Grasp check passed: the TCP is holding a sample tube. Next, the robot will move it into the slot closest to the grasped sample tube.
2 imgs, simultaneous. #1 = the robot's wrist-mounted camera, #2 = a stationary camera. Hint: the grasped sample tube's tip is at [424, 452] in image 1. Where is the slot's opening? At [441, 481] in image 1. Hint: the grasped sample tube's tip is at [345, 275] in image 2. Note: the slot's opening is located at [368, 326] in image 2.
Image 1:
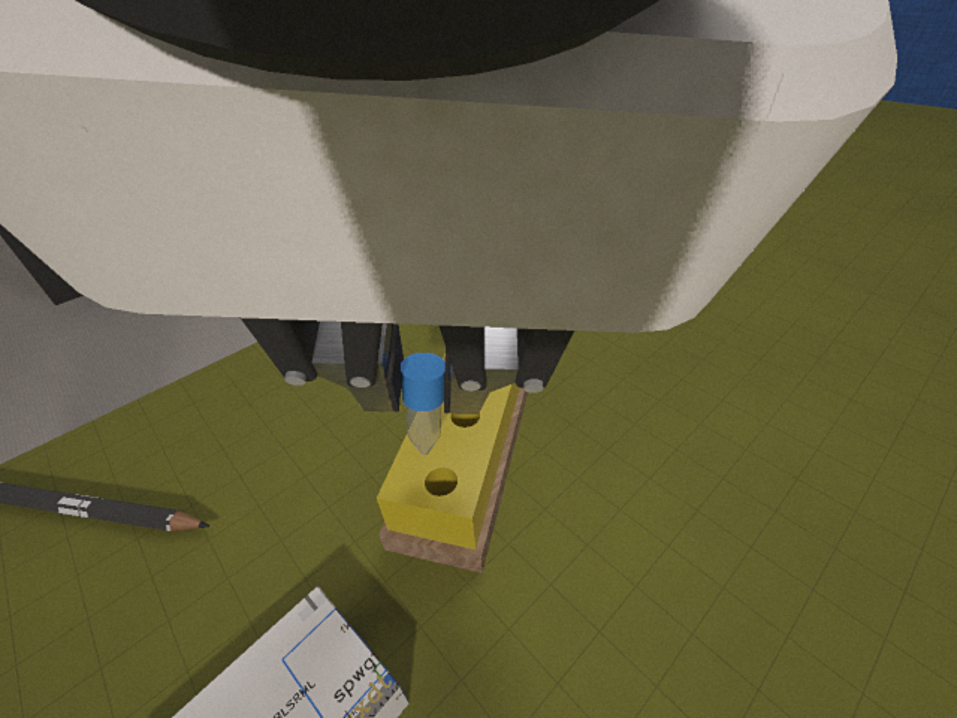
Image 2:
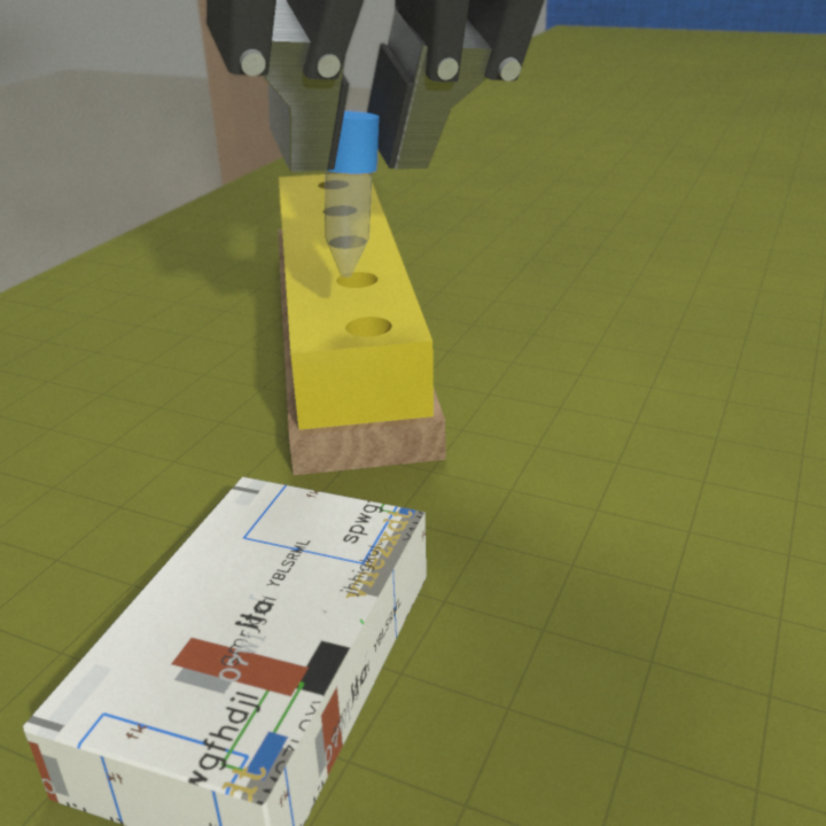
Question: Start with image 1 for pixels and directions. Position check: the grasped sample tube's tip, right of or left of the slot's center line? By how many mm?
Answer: 3.7 mm left

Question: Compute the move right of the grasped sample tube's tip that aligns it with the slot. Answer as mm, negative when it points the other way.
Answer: 3.7

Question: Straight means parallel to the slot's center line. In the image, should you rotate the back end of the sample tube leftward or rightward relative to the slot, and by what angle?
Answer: Leftward, 7°

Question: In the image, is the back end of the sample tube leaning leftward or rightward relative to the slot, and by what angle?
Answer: Rightward, 7°

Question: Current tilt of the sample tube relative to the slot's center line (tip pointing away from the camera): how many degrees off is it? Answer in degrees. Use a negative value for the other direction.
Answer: -1

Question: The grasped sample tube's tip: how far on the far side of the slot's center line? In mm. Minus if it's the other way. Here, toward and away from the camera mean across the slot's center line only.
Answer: 3.4

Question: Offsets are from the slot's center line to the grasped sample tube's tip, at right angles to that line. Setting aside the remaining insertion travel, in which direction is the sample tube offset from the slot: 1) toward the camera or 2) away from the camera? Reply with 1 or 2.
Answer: 2

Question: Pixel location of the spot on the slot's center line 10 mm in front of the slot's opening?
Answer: [438, 464]

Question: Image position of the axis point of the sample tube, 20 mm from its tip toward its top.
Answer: [423, 410]

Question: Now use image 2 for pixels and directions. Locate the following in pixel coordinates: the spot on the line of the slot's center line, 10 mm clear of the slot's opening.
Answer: [366, 289]

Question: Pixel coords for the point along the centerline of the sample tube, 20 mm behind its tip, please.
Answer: [348, 193]

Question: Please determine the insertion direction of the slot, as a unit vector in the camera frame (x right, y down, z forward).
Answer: [0.03, 0.86, 0.51]

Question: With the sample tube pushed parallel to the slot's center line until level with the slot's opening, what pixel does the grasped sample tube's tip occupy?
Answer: [349, 326]

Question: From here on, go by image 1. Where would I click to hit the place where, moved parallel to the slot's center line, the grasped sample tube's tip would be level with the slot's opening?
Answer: [429, 475]
